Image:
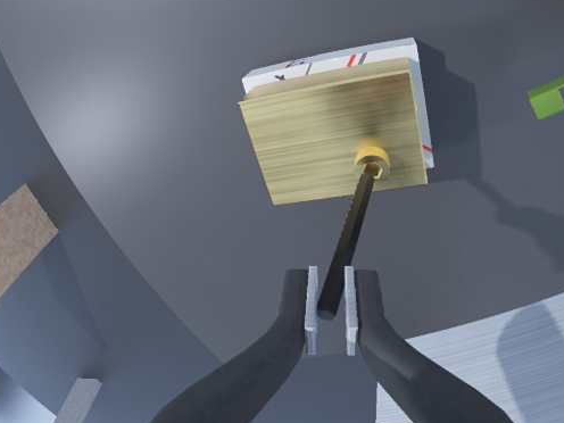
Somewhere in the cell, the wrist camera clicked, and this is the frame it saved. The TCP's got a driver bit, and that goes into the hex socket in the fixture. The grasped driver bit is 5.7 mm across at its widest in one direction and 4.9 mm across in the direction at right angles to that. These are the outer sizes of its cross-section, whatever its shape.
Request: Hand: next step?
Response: Swing the driver bit's rear end 8° right and 8° to the near side, pivoting on its tip. Shift the driver bit 1.5 mm right. Then slide it straight in.
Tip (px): (367, 178)
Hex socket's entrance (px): (372, 170)
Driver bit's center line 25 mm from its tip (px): (351, 229)
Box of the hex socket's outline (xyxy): [363, 163, 380, 178]
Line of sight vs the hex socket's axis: 29°
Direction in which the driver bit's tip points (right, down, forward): [0.21, -0.58, 0.79]
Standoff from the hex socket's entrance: 5.6 mm
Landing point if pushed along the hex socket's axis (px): (367, 170)
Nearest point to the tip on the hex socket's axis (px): (371, 178)
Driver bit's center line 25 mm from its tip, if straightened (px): (363, 222)
